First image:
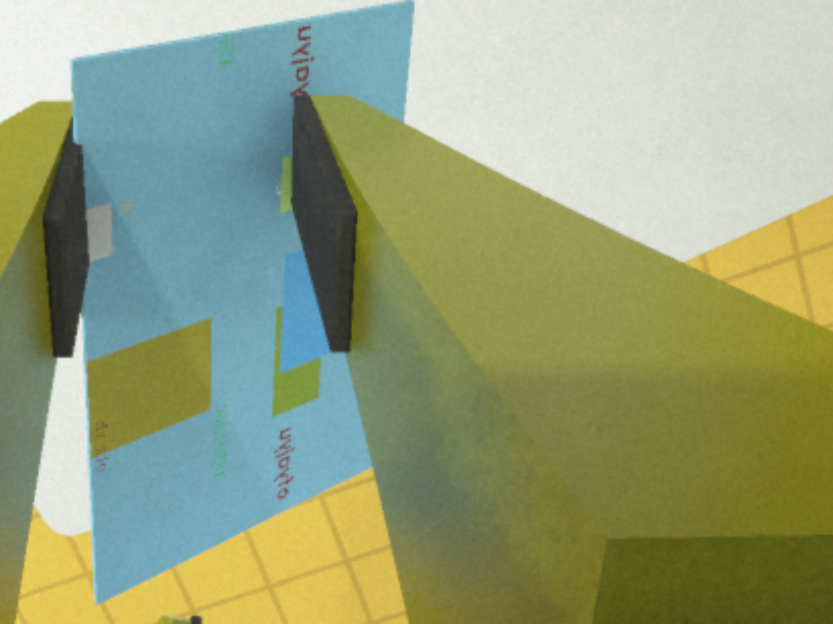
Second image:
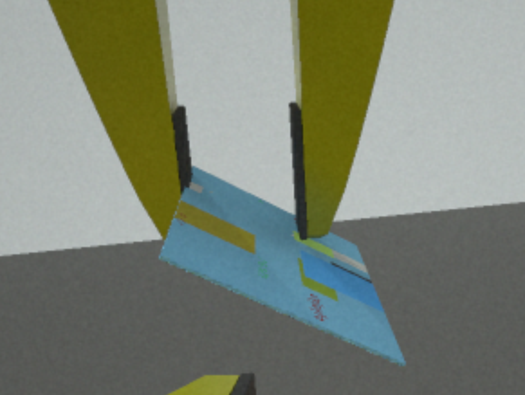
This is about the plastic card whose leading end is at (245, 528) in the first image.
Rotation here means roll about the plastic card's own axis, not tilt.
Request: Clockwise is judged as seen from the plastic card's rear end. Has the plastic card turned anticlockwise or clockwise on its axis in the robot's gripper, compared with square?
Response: Anticlockwise

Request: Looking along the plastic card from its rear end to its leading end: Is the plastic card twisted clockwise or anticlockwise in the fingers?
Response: Anticlockwise

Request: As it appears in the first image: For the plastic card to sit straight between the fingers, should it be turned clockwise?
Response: Yes
